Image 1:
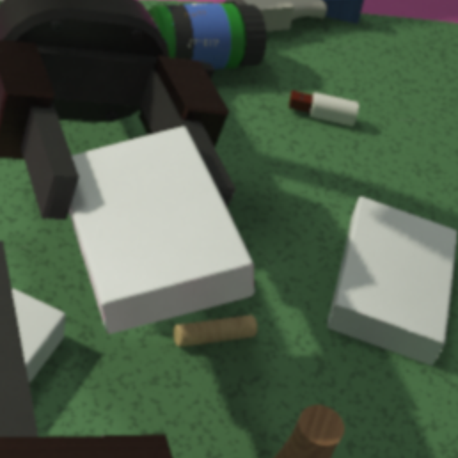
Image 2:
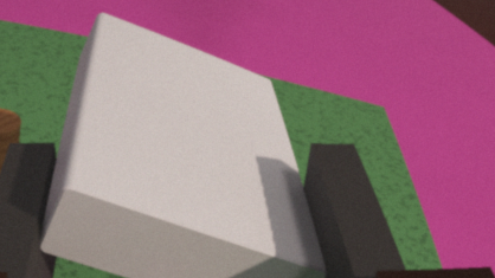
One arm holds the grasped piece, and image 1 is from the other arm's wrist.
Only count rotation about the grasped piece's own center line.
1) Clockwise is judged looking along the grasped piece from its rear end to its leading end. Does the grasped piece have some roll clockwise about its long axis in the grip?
Yes
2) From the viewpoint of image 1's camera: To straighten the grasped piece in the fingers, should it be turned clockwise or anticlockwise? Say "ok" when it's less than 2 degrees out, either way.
Clockwise
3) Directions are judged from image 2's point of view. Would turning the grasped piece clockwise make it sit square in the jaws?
No
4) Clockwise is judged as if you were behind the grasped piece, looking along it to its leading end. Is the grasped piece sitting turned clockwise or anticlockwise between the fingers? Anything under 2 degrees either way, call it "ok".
Clockwise
